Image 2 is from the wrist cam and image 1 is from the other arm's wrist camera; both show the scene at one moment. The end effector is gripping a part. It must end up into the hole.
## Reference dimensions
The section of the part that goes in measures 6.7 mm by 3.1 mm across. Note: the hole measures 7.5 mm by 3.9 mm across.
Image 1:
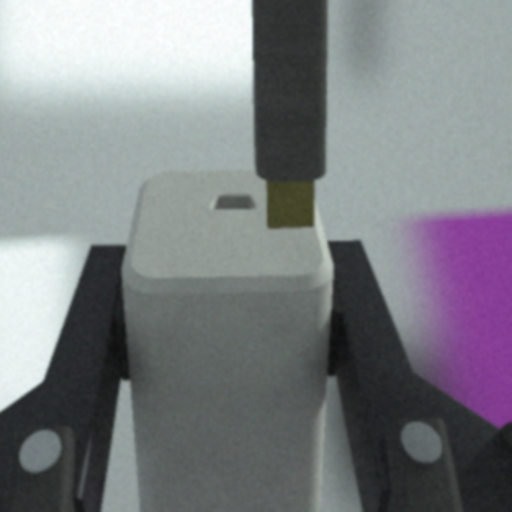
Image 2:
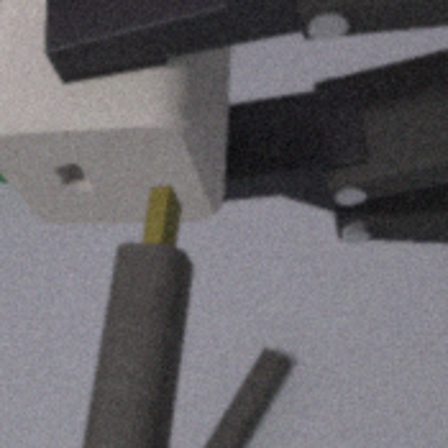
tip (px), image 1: [289, 222]
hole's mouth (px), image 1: [233, 201]
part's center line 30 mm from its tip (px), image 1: [288, 15]
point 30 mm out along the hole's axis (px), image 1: [232, 34]
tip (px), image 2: [165, 195]
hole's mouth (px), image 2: [72, 177]
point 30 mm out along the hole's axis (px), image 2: [43, 381]
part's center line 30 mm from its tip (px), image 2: [129, 428]
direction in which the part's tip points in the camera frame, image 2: [0.18, -0.89, 0.42]
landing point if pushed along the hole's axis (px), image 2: [169, 146]
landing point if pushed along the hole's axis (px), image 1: [288, 265]
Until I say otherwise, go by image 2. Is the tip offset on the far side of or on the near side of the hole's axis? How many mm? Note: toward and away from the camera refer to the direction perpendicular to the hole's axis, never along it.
near side, 12.2 mm
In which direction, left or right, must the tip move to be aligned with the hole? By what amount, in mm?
left, 12.9 mm
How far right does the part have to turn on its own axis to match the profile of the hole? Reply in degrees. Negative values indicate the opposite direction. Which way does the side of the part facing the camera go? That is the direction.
0
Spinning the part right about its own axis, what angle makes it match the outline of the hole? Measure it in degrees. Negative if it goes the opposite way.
0
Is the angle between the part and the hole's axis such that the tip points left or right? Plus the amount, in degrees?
right, 3°
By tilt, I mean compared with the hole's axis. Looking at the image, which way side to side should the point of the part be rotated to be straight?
Left
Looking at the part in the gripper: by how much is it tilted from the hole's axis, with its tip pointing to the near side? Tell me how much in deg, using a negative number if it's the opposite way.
2
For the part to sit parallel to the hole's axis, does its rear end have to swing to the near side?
yes
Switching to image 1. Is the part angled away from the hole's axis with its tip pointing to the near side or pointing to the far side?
near side
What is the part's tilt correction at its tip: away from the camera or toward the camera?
The tip needs 4° away from the camera.
